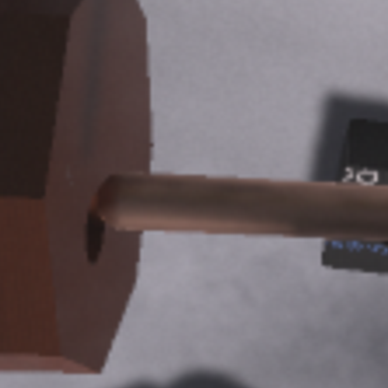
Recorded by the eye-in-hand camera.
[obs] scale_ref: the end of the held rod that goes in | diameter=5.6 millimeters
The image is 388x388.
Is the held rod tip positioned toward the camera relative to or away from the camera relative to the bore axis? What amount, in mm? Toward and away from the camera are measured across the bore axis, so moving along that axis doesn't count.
6.0 mm toward
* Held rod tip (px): (96,199)
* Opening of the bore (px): (95,228)
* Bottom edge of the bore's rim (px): (92,264)
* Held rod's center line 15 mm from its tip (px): (257,206)
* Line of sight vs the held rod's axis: 81°
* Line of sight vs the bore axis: 77°
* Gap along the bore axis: 1.3 mm
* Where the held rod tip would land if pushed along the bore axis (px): (82,198)
